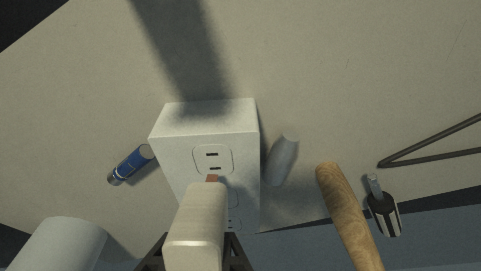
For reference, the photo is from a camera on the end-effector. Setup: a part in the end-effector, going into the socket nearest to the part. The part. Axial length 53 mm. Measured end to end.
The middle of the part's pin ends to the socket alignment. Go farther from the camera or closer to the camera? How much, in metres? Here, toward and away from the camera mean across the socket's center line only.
Closer, 0.0087 m

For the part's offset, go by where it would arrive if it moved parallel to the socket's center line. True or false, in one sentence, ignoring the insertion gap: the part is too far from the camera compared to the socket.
True, it is too far from the camera.

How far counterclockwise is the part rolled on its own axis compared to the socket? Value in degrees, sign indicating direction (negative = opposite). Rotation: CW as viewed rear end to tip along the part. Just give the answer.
-4

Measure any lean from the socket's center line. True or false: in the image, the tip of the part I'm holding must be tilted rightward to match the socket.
False

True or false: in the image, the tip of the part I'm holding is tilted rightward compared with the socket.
True

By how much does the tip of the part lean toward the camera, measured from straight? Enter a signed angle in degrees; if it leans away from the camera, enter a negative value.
-19°

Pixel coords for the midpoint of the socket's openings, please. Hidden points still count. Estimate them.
(213, 161)

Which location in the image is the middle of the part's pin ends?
(213, 184)

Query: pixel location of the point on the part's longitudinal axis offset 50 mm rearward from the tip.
(195, 264)

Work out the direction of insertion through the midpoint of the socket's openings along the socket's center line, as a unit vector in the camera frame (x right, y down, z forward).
[-0.01, -0.65, 0.76]

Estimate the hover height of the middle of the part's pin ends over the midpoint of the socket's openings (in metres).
0.0100 m
